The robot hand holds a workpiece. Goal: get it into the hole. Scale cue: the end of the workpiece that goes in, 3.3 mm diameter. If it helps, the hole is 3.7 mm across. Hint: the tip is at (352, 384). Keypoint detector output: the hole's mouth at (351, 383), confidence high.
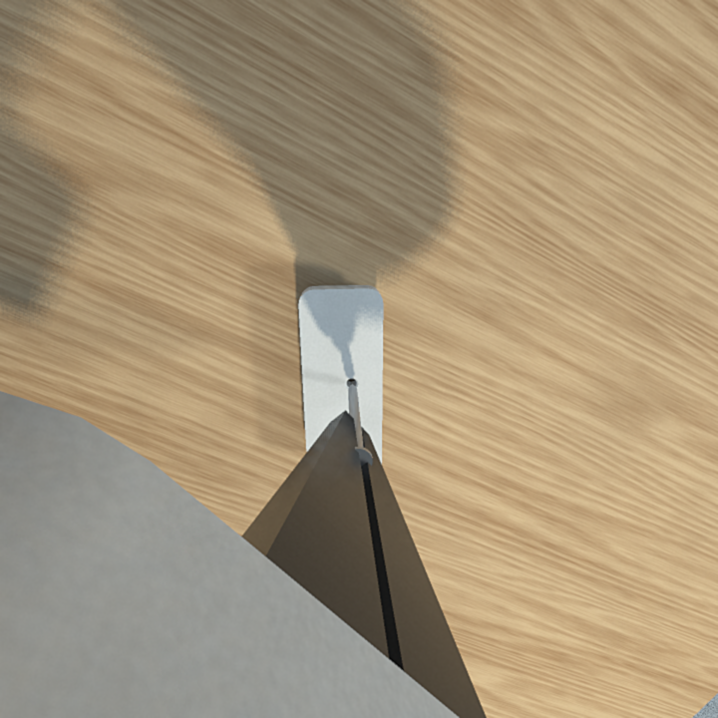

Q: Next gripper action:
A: It's lined up and straight, so push it straight in.
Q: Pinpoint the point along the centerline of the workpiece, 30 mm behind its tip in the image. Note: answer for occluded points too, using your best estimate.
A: (355, 425)
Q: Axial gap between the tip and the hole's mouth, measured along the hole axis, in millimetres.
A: 1.1 mm
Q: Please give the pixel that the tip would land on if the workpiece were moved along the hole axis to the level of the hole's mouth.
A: (352, 383)
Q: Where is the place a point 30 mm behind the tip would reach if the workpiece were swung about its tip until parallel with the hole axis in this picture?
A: (355, 425)
